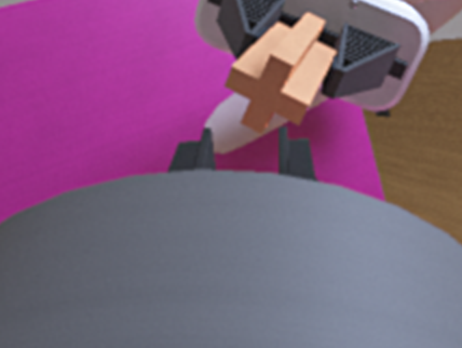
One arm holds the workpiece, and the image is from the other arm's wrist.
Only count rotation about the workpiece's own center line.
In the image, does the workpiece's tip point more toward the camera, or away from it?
Toward

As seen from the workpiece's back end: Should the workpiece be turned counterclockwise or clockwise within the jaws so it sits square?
Clockwise
